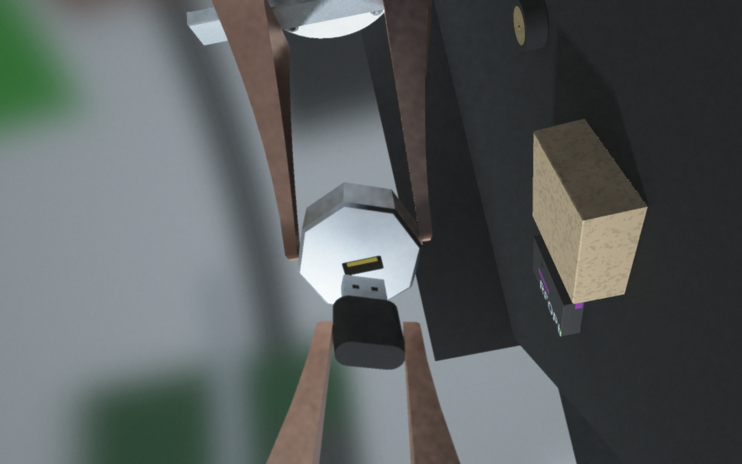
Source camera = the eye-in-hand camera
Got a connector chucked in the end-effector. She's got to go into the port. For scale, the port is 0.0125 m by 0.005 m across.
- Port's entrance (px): (362, 265)
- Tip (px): (362, 282)
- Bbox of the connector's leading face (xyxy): [340, 273, 384, 291]
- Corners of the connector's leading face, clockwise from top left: (343, 273), (384, 279), (381, 291), (340, 286)
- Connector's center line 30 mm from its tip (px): (370, 356)
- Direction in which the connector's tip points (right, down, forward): [-0.07, -0.45, 0.89]
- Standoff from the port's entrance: 11.6 mm
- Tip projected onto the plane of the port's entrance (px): (361, 261)
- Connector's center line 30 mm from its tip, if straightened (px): (364, 357)
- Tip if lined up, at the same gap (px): (363, 287)
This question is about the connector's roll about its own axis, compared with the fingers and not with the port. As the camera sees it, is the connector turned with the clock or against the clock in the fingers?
with
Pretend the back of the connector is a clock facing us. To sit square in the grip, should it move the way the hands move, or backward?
It should move backward, 12°.
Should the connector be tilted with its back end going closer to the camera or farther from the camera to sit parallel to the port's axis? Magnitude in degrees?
Farther, 1°
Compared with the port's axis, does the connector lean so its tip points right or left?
Left
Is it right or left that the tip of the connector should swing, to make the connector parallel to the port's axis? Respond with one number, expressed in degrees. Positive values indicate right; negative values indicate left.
3
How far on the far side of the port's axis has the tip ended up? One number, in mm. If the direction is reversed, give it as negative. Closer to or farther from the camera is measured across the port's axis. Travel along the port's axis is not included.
-1.6
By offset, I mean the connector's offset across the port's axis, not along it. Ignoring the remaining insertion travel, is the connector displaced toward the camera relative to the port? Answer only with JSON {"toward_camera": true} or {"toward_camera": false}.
{"toward_camera": true}
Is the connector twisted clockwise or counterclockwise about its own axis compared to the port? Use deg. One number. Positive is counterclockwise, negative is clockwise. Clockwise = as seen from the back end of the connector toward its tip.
-24
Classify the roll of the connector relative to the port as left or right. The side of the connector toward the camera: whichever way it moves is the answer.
Right
